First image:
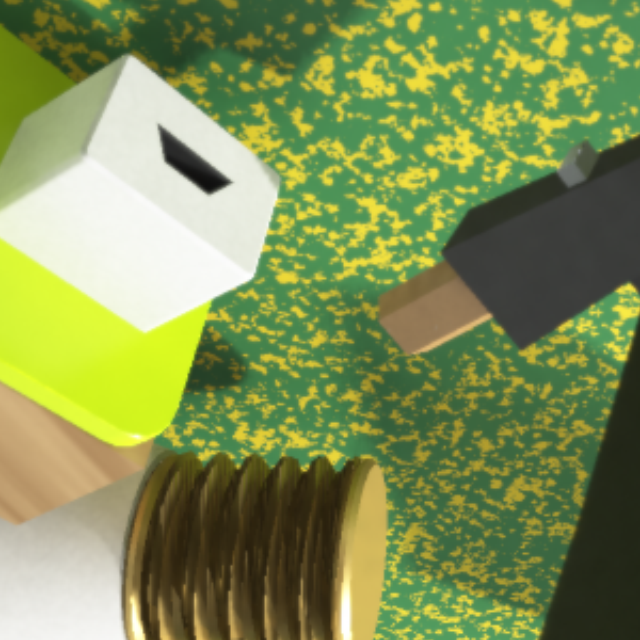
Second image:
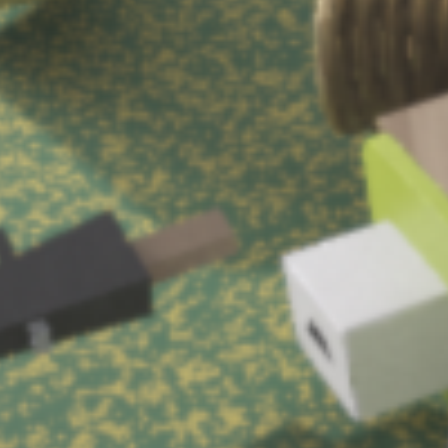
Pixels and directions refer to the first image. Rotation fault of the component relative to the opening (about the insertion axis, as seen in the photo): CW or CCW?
CW
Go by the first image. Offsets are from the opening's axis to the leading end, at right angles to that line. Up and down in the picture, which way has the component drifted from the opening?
Down
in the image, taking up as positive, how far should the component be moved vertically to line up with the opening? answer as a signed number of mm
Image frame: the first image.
+24 mm
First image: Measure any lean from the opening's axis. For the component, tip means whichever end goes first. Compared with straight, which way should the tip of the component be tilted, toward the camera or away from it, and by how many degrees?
Toward the camera, 2°
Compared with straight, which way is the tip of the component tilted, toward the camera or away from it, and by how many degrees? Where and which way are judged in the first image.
Away from the camera, 2°
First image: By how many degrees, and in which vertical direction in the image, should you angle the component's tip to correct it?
3° up
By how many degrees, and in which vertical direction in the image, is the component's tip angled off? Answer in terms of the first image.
3° down
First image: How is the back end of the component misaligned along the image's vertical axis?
Tilted up
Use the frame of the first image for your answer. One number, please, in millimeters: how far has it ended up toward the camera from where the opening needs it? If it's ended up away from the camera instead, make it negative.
-14 mm
